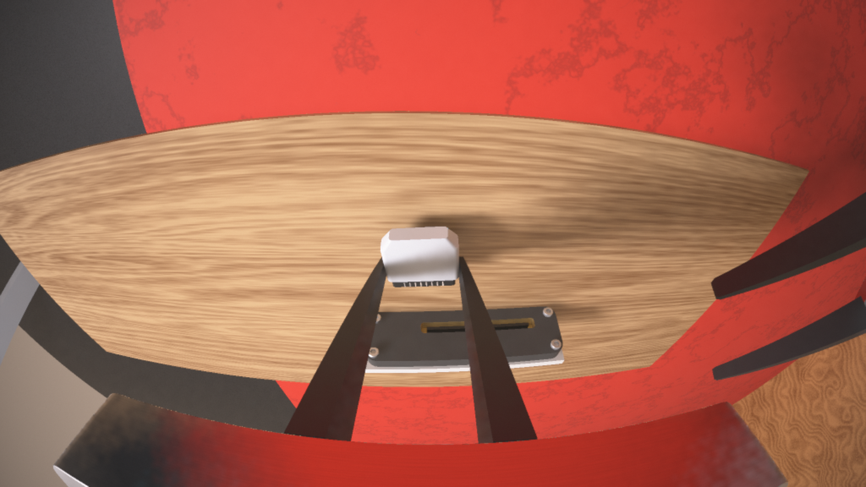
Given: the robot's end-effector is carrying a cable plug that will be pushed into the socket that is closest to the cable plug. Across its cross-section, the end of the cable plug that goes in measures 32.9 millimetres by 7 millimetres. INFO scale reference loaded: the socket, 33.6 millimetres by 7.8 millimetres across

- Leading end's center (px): [424, 281]
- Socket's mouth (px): [447, 327]
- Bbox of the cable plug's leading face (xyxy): [393, 275, 455, 287]
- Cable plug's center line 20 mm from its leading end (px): [420, 256]
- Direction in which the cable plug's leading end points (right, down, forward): [0.06, 0.69, 0.72]
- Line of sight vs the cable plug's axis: 38°
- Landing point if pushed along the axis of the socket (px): [425, 329]

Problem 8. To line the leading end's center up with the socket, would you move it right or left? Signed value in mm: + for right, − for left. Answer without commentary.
13.7

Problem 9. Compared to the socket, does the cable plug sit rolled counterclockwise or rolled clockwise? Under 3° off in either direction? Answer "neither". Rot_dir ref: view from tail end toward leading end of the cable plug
neither

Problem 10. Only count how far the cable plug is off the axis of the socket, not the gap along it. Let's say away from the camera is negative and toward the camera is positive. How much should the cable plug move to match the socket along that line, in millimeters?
-2.2 mm

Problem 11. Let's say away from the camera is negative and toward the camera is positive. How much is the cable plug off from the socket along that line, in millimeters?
+2.2 mm

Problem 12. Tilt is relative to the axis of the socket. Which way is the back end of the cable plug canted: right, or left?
It's canted left.
